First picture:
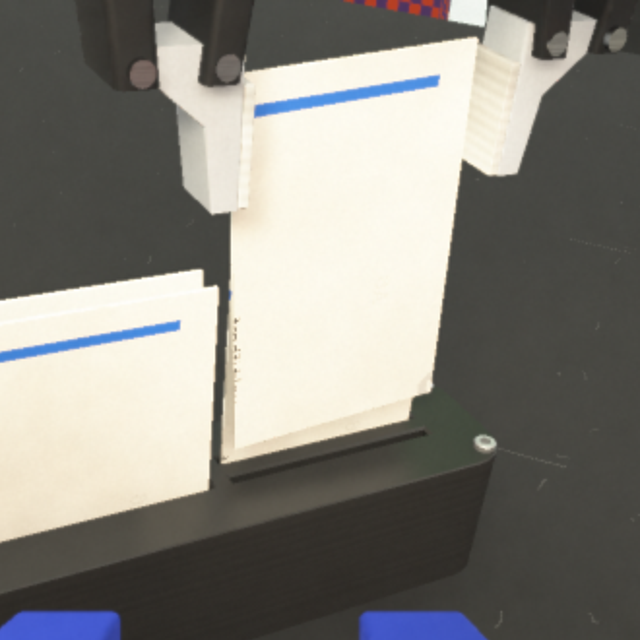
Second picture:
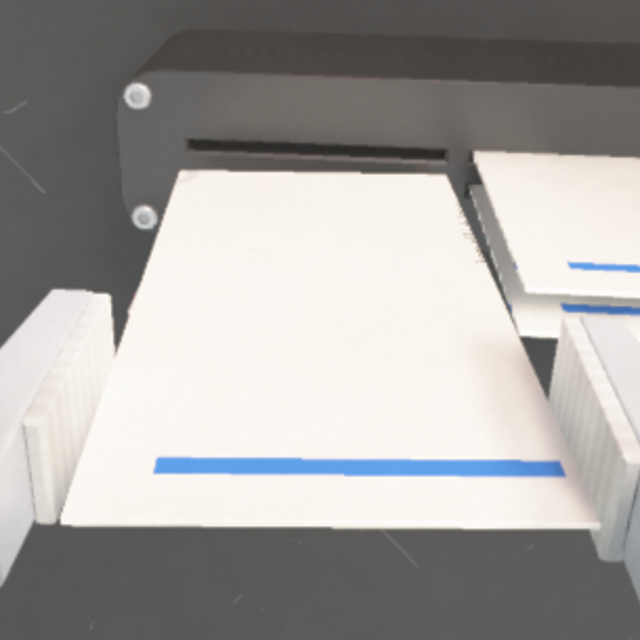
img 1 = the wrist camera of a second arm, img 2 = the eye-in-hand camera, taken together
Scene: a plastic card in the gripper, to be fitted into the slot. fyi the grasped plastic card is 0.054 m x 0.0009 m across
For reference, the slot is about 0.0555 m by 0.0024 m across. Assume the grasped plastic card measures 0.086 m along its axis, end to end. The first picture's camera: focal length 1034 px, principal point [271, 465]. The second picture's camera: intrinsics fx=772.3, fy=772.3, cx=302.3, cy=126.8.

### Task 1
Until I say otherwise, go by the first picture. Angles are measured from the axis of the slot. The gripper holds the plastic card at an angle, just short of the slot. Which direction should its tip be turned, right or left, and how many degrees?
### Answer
Left, 3 degrees

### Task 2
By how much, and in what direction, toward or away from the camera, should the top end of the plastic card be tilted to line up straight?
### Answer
2° away from the camera

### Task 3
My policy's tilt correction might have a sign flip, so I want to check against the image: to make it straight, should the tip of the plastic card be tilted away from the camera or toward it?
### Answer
The tip should be tilted toward the camera.

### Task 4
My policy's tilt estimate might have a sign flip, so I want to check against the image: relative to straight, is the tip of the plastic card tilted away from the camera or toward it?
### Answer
The tip is tilted away from the camera.

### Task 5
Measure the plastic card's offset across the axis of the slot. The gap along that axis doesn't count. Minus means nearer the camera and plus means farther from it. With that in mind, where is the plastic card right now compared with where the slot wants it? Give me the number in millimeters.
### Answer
+1.0 mm

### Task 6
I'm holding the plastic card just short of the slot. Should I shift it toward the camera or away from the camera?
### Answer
I should shift it toward the camera.
